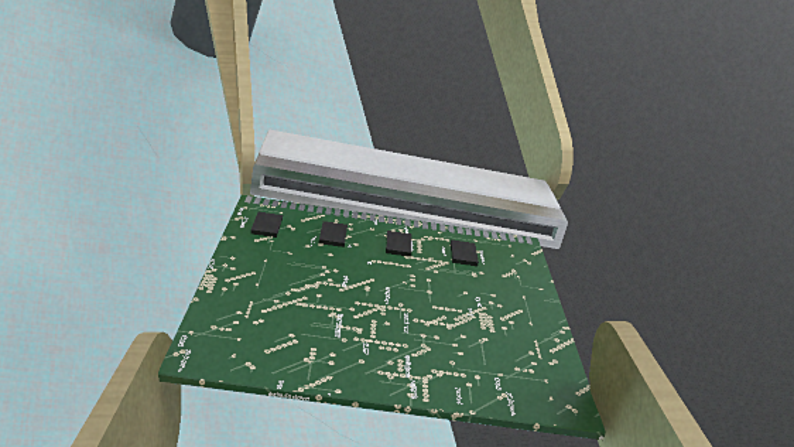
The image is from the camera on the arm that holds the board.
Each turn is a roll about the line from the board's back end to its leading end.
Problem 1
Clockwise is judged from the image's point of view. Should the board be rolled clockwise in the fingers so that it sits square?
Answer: no
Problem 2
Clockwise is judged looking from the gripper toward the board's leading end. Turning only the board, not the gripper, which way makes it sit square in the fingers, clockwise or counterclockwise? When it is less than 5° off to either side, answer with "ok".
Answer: counterclockwise
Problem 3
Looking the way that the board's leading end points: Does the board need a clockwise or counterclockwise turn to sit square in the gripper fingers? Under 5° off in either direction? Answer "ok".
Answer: counterclockwise
